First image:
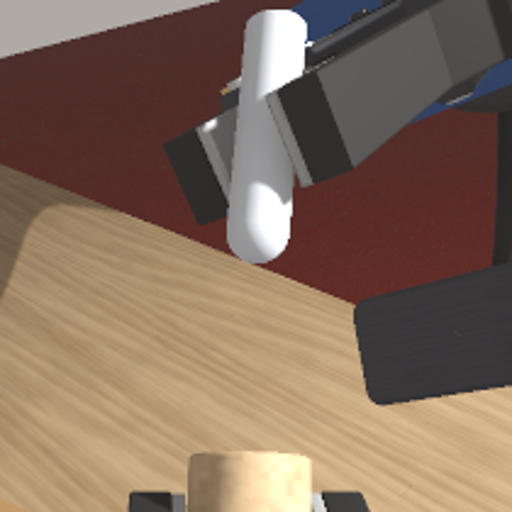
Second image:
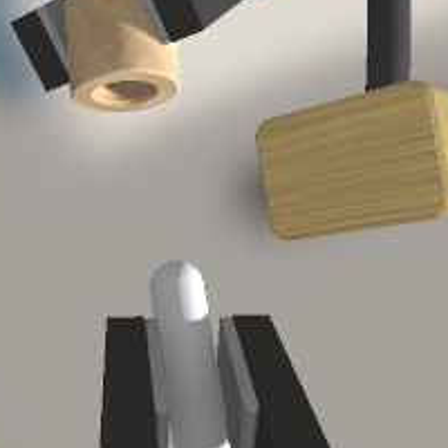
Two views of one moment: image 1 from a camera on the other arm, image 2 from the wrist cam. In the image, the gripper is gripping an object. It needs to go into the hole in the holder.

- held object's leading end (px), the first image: [255, 261]
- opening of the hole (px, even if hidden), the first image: [249, 457]
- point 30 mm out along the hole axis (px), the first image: [251, 256]
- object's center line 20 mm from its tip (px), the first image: [267, 124]
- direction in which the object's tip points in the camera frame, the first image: [-0.11, 0.98, -0.15]
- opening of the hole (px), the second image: [125, 93]
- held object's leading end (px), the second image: [172, 261]
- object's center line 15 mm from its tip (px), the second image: [187, 356]
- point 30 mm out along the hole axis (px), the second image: [140, 284]
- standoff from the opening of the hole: 26 mm
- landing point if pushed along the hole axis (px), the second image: [158, 107]
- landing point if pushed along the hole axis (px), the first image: [253, 450]
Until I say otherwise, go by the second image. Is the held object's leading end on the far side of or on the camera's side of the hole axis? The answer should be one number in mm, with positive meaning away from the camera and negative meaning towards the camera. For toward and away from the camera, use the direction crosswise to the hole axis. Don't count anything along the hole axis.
8
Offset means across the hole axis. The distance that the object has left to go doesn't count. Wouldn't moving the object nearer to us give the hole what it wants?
Yes
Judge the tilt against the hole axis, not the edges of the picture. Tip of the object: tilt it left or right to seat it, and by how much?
Right by 4°
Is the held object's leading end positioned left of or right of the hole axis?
right
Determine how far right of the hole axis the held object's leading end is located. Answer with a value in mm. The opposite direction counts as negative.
5
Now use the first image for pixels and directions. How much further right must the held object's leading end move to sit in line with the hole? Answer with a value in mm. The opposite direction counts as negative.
-1
